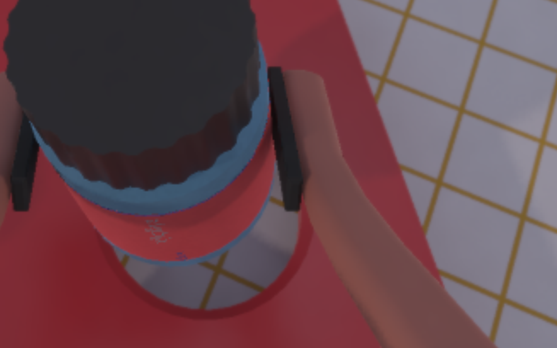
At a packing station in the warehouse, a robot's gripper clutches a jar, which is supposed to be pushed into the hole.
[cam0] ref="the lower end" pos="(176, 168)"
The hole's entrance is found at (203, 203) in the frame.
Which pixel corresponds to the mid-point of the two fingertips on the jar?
(157, 80)
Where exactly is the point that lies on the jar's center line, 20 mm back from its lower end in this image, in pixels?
(159, 120)
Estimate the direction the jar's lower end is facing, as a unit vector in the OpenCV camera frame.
[0.13, 0.52, 0.85]
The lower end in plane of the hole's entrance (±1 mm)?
No
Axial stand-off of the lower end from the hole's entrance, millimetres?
16.3 mm
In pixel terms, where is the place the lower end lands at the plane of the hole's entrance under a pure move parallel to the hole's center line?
(175, 201)
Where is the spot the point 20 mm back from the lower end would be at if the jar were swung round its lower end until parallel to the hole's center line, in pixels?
(178, 118)
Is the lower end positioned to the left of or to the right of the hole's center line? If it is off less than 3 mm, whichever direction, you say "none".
Left
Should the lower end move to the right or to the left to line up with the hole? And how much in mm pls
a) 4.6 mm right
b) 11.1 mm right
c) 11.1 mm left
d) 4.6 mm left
a
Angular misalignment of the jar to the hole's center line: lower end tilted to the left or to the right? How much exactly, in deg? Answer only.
7° right
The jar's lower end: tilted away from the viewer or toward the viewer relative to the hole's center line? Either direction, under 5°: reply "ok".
ok
